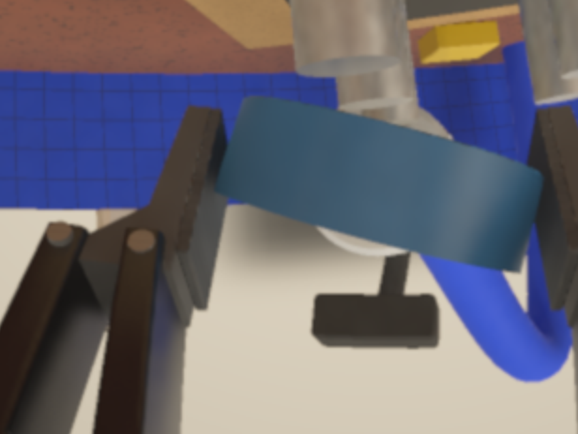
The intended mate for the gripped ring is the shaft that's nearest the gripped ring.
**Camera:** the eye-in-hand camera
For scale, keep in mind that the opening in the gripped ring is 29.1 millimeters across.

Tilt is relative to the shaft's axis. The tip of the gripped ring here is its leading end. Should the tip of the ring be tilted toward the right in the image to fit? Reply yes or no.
no
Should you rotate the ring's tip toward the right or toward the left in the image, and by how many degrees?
Toward the left, 22°
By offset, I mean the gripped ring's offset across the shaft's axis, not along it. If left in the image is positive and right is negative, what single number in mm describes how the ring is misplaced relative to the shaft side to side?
-7.0 mm
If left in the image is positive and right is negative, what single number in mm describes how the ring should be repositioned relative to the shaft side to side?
+7.0 mm
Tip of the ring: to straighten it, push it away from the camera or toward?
Toward
